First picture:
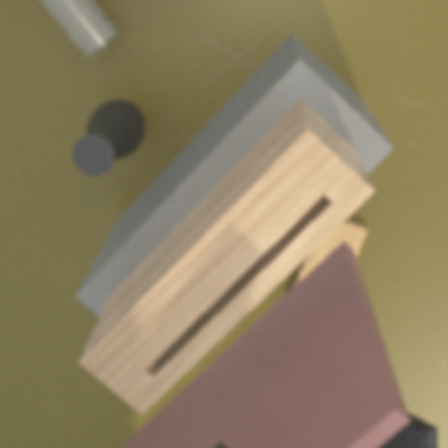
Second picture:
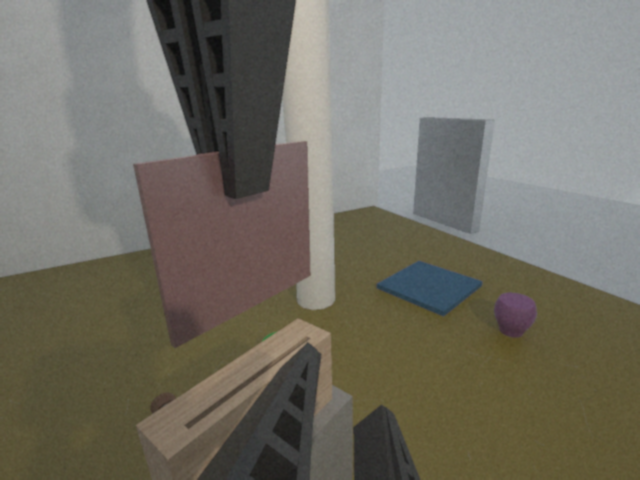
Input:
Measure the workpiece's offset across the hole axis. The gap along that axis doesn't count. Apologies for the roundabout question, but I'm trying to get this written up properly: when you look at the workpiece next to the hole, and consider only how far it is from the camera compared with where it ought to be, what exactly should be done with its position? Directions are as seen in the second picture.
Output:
Move it closer to the camera
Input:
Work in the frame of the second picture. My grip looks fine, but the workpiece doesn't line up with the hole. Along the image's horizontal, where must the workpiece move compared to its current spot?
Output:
To the left of it.
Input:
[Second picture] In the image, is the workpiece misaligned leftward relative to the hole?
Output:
No
